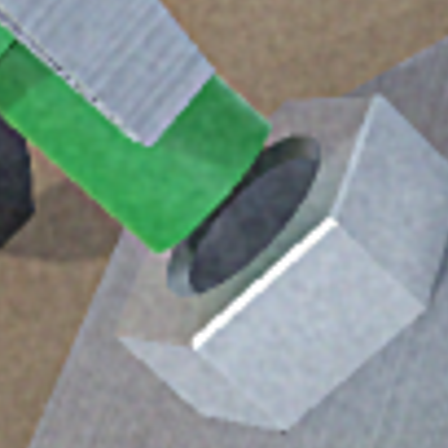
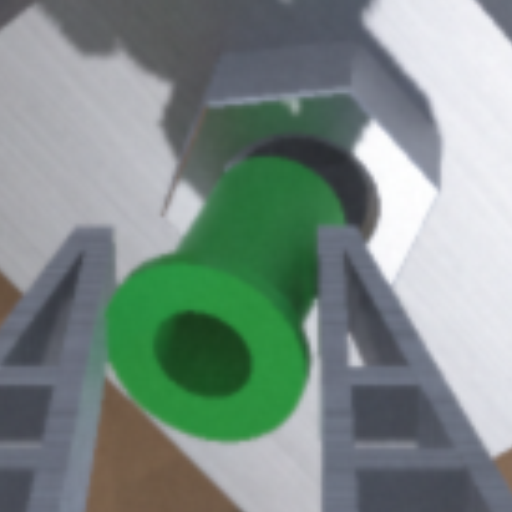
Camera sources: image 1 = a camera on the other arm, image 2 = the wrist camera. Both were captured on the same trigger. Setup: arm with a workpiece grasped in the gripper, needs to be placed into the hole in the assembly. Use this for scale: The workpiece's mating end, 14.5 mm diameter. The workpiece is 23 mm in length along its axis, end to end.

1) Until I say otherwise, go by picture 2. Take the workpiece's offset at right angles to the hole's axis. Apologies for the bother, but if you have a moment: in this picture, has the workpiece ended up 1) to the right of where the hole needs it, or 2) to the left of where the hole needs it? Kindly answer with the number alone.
2
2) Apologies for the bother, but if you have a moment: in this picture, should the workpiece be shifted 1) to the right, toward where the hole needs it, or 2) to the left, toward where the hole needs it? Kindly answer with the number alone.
1
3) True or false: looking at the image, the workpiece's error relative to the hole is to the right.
False
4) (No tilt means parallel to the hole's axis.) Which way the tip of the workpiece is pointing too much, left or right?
It points too much to the right.
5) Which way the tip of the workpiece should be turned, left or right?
It should be turned to the left.
